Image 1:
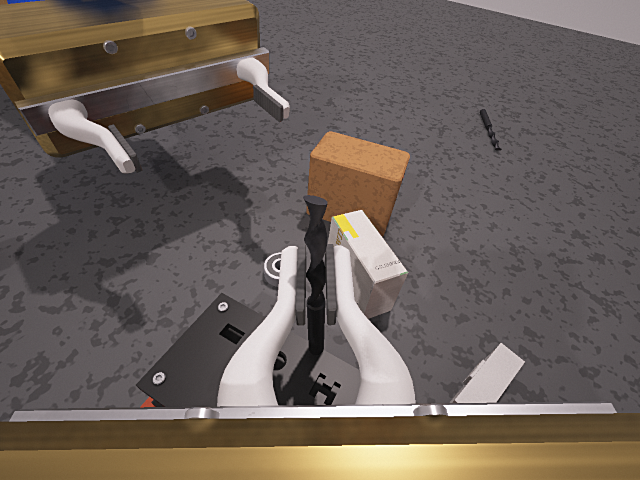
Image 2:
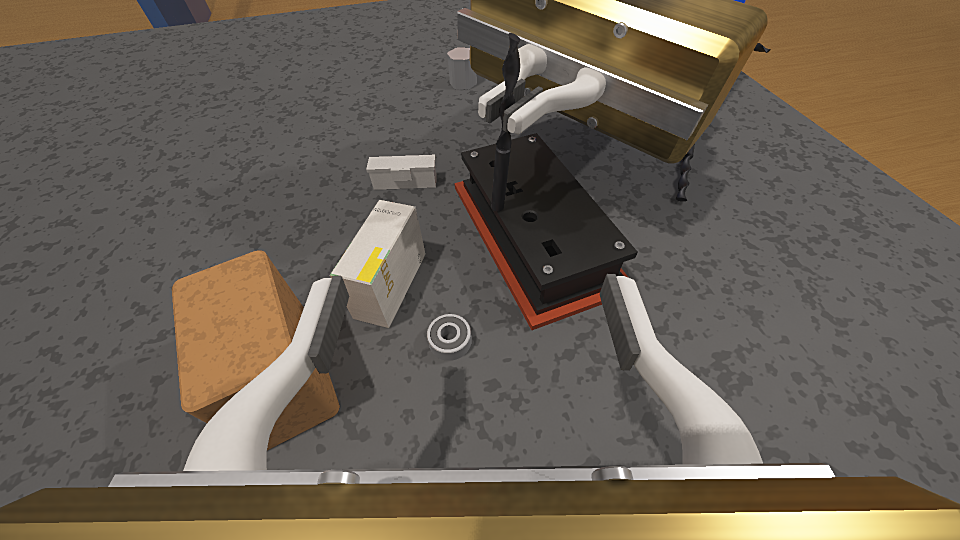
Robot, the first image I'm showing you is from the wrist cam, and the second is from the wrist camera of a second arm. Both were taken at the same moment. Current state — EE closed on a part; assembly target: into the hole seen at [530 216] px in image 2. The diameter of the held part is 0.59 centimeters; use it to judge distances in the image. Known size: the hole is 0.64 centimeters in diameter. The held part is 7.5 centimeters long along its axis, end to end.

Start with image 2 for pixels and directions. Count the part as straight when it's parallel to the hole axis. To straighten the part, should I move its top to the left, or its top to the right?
Top to the left
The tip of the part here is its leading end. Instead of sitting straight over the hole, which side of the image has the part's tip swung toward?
Left
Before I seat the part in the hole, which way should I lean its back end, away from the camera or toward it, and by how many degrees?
Away from the camera, by 2 degrees.
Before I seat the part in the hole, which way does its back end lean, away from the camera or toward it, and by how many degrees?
Toward the camera, by 2 degrees.
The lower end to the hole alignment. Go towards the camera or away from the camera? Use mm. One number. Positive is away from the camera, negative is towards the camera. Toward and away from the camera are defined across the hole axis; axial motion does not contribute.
-4.3
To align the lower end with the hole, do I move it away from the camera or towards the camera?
Towards
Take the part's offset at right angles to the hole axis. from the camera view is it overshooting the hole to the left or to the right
to the left
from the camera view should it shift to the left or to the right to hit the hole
to the right
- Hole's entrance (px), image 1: (276, 360)
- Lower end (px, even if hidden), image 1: (316, 348)
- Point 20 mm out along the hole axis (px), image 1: (275, 335)
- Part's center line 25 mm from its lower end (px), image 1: (316, 315)
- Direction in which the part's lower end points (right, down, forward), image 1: [-0.01, 0.68, 0.73]
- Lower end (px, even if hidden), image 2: (497, 207)
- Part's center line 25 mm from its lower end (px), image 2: (501, 164)
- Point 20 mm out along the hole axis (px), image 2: (533, 181)
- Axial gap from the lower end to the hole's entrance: 0.3 mm
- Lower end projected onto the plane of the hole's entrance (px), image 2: (497, 208)
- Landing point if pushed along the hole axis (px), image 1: (316, 348)
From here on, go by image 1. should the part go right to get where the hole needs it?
no
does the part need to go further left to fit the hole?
yes
